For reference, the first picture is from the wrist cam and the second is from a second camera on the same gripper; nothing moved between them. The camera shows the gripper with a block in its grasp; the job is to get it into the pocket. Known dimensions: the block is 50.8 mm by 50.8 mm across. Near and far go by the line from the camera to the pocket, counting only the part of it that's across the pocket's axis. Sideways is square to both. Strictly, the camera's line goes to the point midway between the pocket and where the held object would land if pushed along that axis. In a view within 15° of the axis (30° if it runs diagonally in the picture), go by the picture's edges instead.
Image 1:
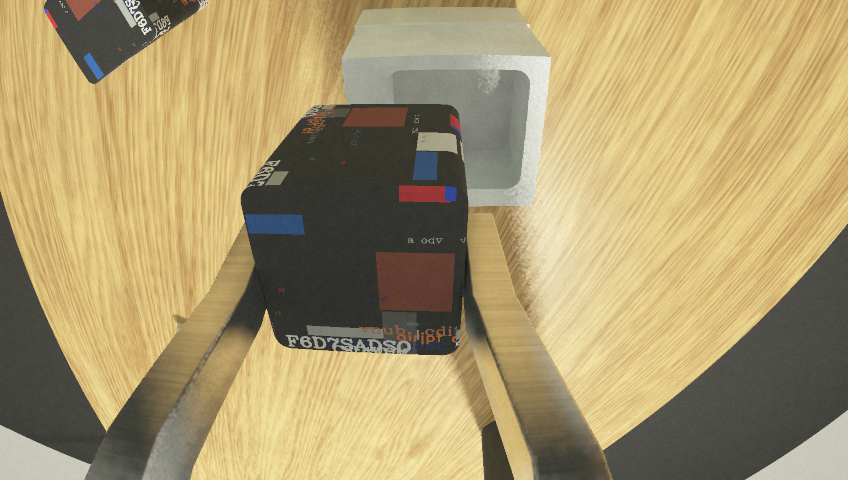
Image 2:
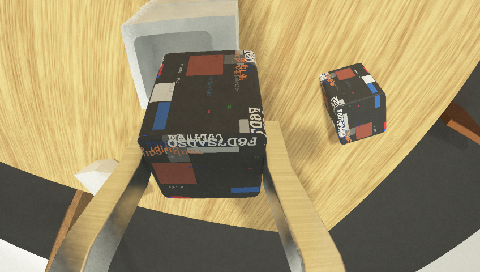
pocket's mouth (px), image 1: [458, 133]
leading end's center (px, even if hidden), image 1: [383, 173]
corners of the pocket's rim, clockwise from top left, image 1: [384, 71], [531, 70], [519, 188], [393, 190]
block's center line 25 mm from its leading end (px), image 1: [374, 208]
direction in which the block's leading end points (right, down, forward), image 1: [0.03, -0.55, 0.83]
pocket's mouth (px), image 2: [175, 69]
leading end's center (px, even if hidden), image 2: [211, 86]
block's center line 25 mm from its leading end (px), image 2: [209, 116]
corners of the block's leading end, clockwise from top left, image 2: [163, 54], [253, 50], [250, 114], [177, 116]
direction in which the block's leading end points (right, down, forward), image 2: [-0.03, -0.76, 0.65]
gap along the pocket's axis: 0.027 m
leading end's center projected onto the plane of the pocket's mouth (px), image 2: [214, 66]
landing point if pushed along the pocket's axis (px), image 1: [388, 136]

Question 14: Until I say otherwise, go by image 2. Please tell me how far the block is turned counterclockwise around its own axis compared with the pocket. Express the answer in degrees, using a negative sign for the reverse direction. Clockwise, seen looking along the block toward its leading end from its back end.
-1

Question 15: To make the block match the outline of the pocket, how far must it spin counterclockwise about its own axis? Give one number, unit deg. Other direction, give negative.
1

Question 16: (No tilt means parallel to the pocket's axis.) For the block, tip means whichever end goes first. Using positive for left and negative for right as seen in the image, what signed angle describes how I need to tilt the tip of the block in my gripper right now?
-4°

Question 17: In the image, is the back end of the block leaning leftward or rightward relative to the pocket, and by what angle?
Rightward, 4°

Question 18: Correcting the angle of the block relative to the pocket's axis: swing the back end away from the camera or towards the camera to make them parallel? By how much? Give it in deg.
6 degrees towards

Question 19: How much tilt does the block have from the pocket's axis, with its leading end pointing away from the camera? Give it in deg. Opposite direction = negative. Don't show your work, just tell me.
-6

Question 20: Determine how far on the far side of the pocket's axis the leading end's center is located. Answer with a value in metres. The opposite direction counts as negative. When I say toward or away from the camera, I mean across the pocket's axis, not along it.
-0.011

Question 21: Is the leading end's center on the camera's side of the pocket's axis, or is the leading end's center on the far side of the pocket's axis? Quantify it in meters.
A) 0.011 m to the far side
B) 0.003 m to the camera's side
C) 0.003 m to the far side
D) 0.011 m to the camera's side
D
